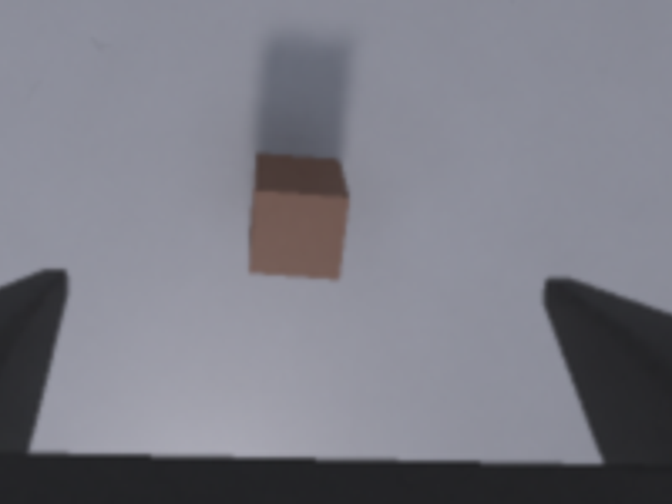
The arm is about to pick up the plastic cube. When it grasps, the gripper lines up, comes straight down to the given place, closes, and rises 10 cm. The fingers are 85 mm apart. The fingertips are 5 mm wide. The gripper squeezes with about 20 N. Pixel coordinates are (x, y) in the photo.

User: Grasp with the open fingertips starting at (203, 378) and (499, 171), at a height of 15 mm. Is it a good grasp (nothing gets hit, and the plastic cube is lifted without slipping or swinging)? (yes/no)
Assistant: no
